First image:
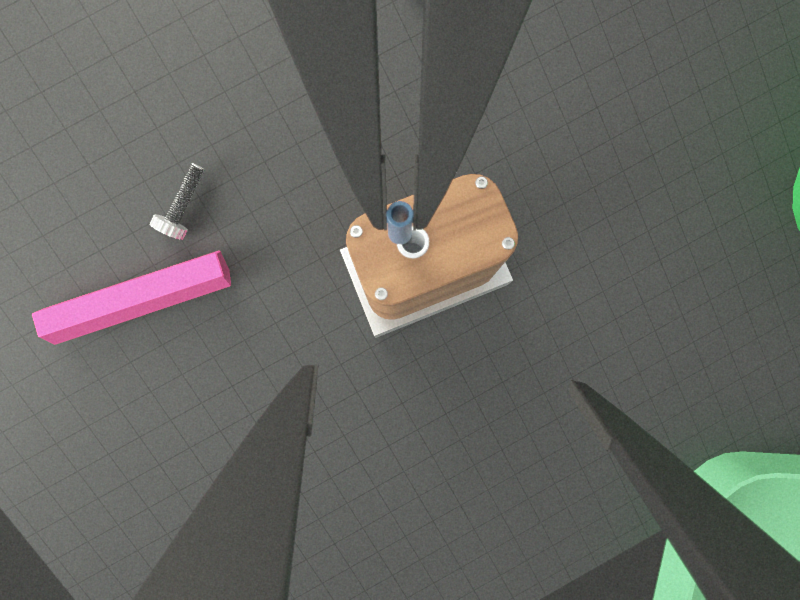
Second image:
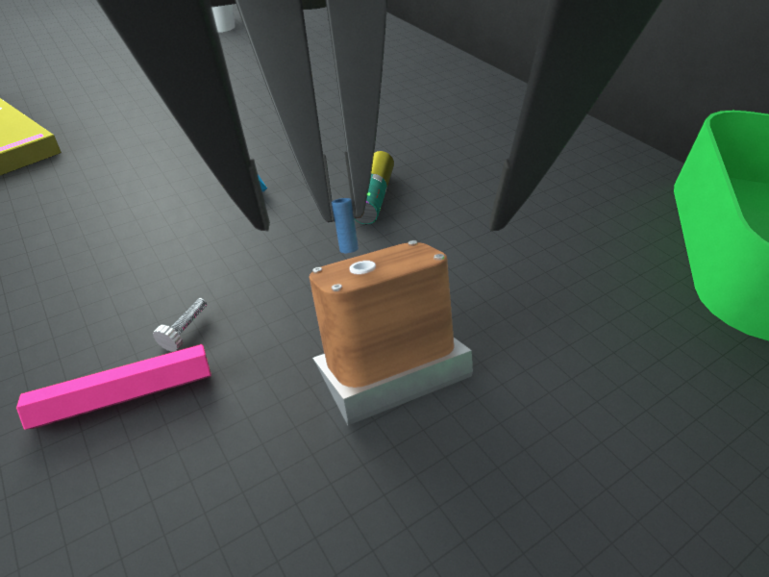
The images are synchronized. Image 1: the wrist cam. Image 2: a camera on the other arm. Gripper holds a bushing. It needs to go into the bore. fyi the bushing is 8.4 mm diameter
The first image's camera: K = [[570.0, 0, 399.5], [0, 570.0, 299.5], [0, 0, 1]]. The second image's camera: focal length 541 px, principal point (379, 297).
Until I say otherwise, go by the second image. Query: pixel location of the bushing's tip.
(349, 249)
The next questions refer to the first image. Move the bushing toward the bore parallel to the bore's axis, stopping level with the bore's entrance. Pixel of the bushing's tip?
(399, 238)
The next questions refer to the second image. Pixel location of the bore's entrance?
(362, 265)
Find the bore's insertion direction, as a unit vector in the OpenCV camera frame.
[0.13, 0.90, 0.42]
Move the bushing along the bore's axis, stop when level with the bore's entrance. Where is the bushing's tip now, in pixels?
(351, 266)
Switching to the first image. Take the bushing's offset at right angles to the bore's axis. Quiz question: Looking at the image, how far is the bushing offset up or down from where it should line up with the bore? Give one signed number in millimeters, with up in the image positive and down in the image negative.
+1.0 mm
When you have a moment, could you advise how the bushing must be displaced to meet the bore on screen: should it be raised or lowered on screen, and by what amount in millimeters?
Lowered, 1.0 mm
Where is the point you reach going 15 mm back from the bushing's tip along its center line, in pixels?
(399, 220)
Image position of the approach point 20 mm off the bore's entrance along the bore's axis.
(414, 226)
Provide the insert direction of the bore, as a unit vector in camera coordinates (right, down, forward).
[0.00, 0.15, 0.99]
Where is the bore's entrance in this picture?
(413, 241)
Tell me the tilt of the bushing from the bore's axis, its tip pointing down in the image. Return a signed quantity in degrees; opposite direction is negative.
0
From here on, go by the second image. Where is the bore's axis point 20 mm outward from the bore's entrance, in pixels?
(356, 223)
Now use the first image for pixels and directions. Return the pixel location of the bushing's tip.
(399, 233)
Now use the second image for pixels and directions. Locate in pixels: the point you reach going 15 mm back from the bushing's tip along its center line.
(344, 217)
